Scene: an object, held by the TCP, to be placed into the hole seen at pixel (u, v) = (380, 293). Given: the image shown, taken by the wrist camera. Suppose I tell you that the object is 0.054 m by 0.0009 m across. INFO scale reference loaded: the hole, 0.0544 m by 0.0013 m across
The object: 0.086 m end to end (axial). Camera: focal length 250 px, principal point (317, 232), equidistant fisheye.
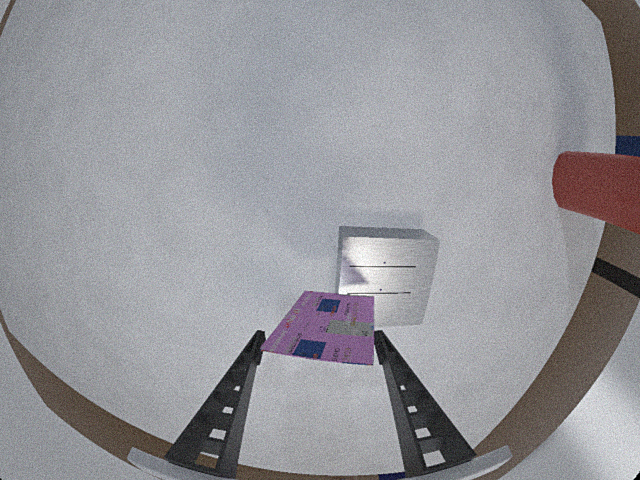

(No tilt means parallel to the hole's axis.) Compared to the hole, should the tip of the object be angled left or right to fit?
Left.

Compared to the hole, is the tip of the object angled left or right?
Right.

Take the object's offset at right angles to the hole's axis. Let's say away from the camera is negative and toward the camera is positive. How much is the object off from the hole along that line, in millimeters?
+14.9 mm

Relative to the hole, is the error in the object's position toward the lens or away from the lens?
Toward the lens

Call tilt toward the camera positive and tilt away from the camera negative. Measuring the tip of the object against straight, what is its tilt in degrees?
-11°

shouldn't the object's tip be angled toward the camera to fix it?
yes

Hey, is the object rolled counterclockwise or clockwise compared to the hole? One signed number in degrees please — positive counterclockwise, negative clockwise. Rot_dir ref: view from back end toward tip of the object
2

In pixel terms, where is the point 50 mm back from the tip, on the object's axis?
(327, 324)

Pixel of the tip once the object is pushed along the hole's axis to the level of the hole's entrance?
(338, 290)
